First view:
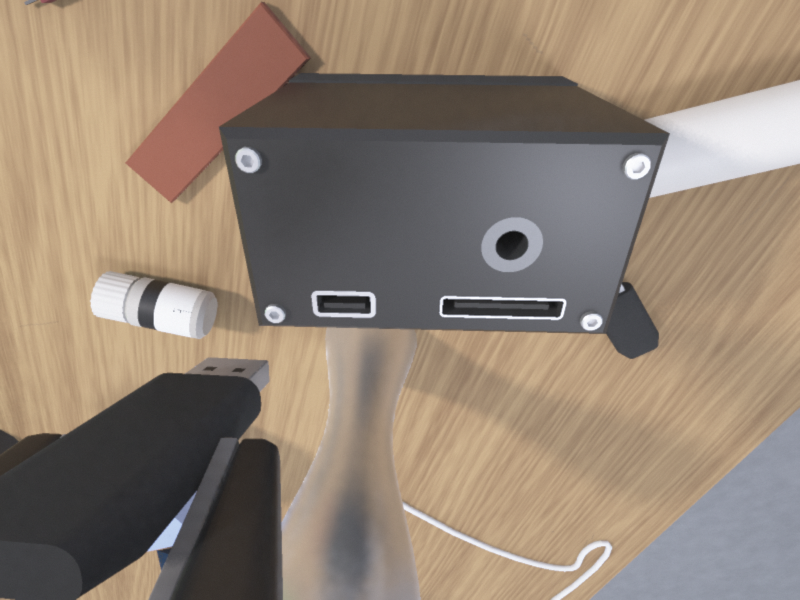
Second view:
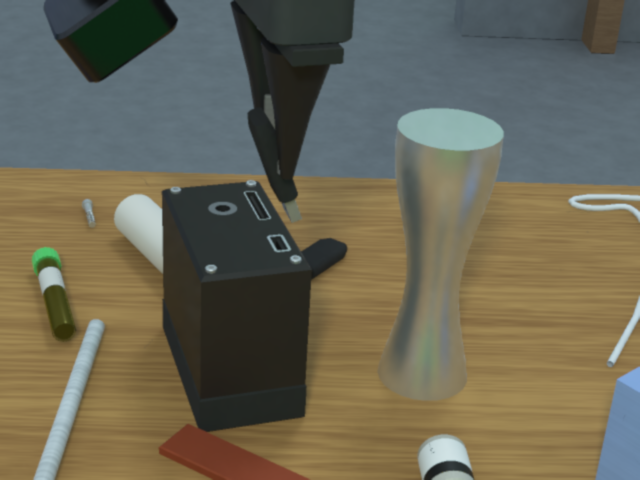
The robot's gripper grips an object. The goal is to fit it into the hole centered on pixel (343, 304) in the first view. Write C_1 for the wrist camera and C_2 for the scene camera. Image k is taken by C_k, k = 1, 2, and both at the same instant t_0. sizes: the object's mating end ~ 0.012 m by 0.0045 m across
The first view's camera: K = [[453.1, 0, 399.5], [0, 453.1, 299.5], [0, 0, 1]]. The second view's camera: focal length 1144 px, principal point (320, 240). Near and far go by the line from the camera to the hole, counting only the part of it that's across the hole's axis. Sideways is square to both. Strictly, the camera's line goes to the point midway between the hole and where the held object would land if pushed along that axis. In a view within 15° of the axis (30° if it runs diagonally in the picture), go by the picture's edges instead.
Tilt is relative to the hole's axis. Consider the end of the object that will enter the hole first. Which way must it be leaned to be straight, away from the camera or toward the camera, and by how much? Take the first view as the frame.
Toward the camera, 18°
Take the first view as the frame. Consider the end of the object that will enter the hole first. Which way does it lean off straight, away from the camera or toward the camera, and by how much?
Away from the camera, 18°
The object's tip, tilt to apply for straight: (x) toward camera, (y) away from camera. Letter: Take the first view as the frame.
x
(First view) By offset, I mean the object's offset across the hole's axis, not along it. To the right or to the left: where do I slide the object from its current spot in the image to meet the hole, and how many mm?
To the right, 16 mm
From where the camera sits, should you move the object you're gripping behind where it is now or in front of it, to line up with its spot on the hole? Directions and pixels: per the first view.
In front
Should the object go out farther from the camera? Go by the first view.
No
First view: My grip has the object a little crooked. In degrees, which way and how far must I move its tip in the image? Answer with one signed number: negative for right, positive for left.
11°
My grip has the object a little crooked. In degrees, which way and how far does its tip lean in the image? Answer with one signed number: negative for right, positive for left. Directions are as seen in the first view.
-11°
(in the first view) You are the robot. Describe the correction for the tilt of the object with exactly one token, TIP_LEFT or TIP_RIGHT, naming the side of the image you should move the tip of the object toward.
TIP_LEFT
